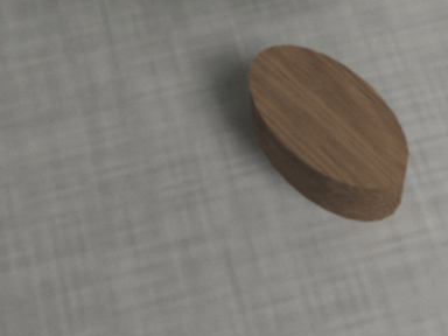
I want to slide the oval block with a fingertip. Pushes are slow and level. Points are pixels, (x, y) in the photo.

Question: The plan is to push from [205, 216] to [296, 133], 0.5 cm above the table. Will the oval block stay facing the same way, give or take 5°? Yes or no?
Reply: No
